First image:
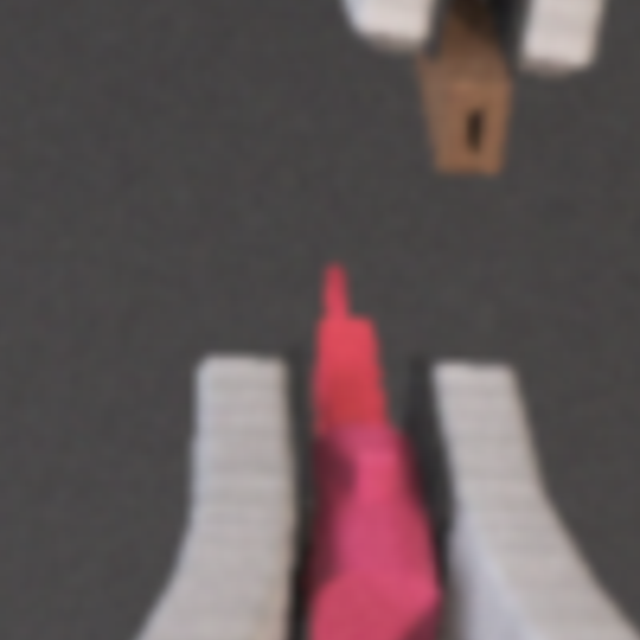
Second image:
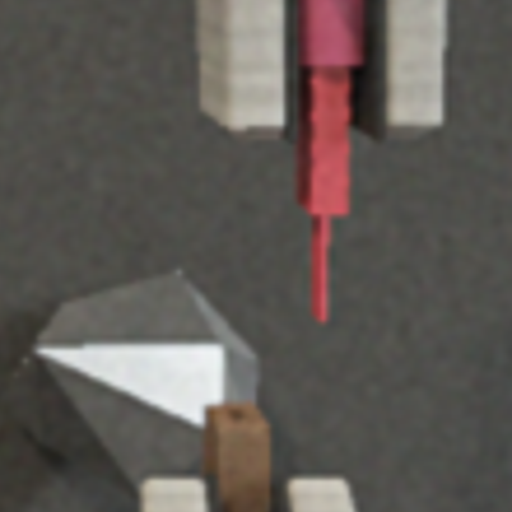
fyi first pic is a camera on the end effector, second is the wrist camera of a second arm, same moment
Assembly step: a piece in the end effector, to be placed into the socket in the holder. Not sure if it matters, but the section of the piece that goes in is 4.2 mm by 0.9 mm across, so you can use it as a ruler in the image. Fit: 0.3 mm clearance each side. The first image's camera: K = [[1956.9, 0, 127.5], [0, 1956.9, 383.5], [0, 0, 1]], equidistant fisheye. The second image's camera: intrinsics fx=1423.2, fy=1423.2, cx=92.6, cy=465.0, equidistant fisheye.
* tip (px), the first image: [333, 284]
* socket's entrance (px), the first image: [474, 131]
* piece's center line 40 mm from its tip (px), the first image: [367, 559]
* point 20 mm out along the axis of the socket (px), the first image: [502, 244]
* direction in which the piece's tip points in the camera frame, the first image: [0.02, -0.55, 0.84]
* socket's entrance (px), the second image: [236, 413]
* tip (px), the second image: [318, 316]
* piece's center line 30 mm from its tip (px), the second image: [321, 63]
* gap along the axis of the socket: 7.3 mm
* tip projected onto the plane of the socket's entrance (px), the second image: [317, 375]
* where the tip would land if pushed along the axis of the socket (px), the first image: [329, 242]
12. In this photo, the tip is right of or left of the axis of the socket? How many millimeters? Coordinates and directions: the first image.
left, 14.9 mm
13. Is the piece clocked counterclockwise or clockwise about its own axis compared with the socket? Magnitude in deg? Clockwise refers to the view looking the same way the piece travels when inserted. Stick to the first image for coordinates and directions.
Can't tell exactly from this view: probably between 12° clockwise and 26° counterclockwise. A closer look or another angle would help.
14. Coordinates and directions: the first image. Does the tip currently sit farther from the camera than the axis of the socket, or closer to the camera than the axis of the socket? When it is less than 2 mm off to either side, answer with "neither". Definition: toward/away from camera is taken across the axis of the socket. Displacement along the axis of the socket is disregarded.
farther
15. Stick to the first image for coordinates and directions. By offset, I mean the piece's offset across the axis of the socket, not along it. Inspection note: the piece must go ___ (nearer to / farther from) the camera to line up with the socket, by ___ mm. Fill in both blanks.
Nearer to, 9.3 mm
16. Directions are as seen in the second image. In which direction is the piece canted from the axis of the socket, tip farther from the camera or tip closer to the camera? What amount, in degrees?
farther, 2°
